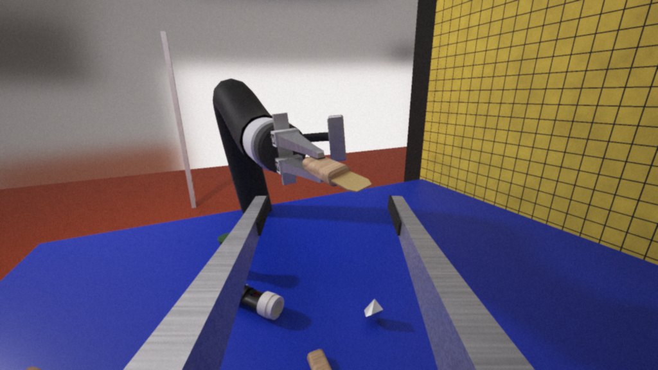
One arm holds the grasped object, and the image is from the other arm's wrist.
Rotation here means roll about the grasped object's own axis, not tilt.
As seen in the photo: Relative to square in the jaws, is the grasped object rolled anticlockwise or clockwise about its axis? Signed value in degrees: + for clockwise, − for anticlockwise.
-13

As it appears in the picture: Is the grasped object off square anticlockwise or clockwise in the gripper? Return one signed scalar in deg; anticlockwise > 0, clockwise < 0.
13

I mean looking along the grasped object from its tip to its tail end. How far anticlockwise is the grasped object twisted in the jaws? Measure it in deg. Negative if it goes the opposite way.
13

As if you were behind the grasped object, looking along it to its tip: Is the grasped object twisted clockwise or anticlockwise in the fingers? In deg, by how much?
13 degrees clockwise
